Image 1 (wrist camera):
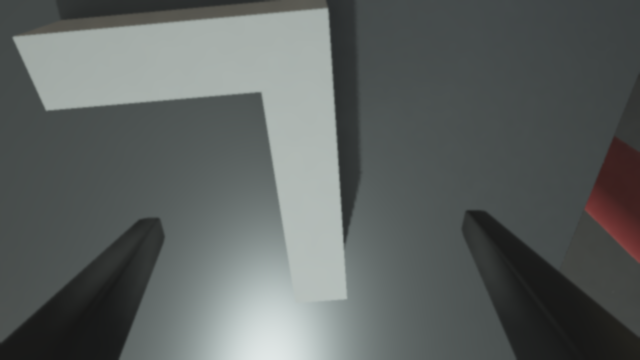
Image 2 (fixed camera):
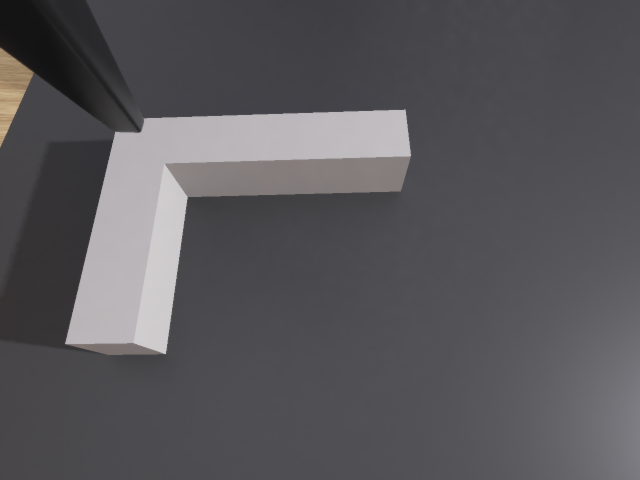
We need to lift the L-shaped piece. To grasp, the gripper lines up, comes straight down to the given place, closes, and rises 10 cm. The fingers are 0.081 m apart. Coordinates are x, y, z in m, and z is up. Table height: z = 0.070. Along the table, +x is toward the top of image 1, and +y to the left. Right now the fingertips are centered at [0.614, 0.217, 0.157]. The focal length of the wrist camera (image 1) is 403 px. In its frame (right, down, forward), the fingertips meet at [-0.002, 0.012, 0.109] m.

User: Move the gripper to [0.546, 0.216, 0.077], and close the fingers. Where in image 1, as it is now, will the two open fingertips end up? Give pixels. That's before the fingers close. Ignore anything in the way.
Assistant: [237, 236] and [391, 232]

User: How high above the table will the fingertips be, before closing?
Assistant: 0.007 m

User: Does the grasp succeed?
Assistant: Yes
